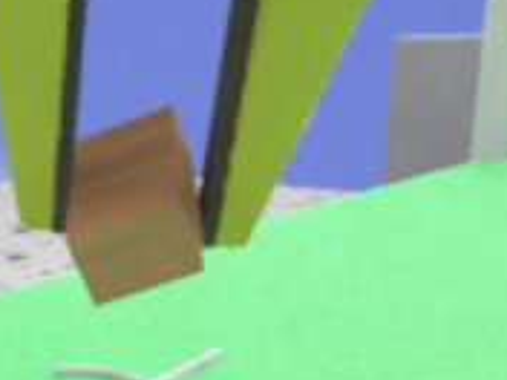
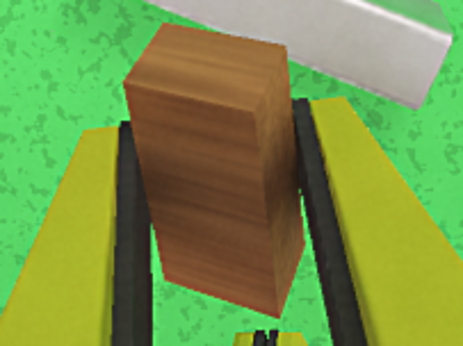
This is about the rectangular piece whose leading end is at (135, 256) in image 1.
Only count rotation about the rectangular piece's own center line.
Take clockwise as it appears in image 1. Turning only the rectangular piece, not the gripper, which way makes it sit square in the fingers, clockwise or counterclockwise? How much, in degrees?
clockwise, 27°
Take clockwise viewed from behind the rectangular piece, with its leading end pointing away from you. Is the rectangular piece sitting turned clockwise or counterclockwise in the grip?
clockwise
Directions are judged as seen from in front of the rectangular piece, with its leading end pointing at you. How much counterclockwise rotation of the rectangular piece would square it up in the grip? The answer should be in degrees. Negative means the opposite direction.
-27
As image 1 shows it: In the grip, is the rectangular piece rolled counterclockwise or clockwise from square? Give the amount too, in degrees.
counterclockwise, 27°
